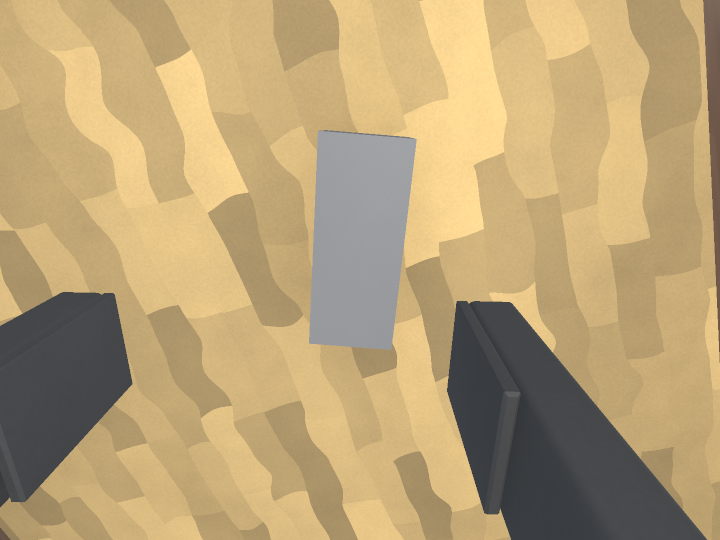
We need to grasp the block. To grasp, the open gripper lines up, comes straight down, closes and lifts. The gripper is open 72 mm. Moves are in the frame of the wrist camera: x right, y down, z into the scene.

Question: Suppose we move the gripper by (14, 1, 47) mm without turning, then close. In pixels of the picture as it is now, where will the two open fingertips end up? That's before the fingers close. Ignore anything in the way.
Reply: (246, 319) and (460, 324)

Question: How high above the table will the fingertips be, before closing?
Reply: 11 mm

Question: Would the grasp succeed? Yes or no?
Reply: Yes

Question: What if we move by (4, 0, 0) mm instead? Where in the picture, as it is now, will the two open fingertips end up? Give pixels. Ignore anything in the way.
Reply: (141, 339) and (467, 347)
